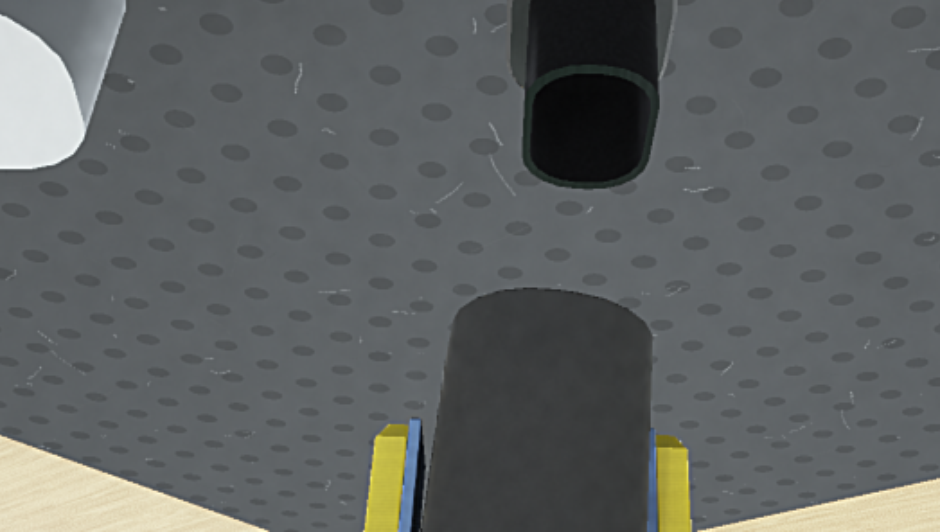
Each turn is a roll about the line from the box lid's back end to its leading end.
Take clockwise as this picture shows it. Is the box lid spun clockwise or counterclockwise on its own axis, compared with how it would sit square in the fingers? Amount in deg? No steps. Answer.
clockwise, 6°
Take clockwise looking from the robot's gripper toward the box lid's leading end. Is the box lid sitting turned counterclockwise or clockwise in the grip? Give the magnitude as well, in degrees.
clockwise, 6°
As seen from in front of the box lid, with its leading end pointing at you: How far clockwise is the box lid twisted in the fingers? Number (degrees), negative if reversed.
-6
